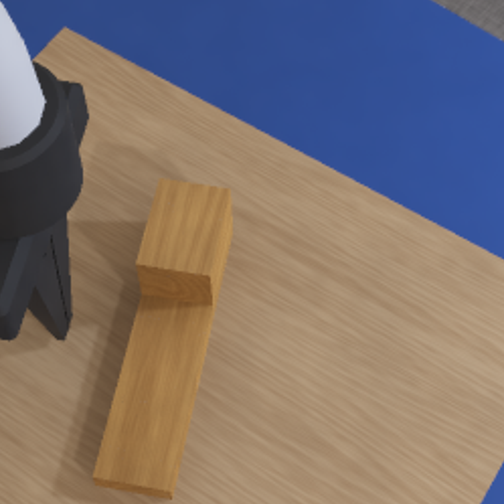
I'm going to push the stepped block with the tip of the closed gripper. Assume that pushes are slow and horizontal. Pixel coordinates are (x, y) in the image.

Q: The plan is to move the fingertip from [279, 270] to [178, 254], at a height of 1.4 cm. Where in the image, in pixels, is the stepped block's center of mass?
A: [176, 295]

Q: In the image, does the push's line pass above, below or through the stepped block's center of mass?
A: Above it

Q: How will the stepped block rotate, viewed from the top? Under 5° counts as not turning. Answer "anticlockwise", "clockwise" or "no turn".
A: anticlockwise
